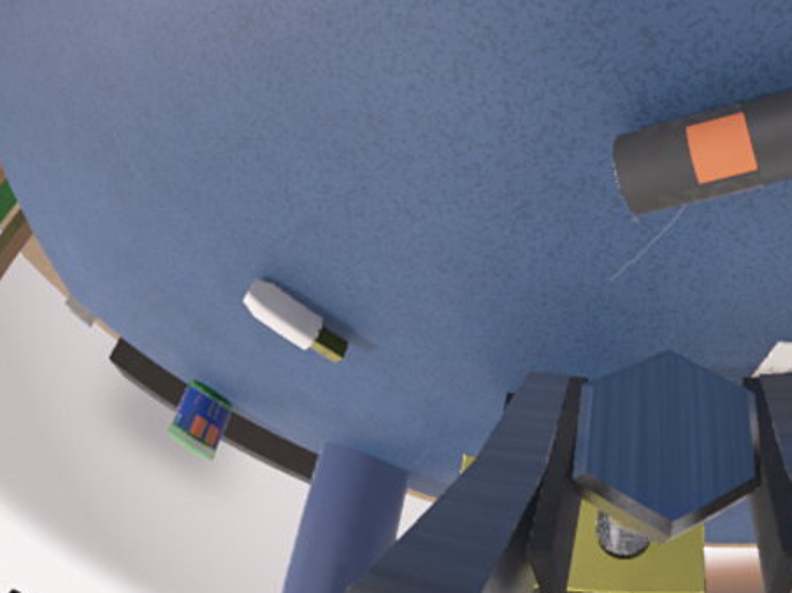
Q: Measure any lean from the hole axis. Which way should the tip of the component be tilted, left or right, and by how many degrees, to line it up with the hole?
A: Right, 4 degrees
